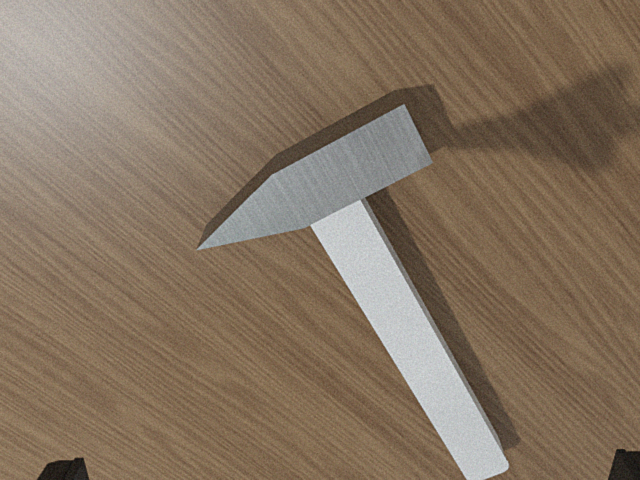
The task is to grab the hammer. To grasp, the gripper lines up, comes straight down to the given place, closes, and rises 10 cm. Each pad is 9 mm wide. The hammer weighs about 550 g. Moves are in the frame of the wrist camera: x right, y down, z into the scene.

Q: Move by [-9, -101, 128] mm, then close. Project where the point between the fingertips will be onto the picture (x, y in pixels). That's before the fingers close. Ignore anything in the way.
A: [310, 95]

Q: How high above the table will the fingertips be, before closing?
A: 17 mm

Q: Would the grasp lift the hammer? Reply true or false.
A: false
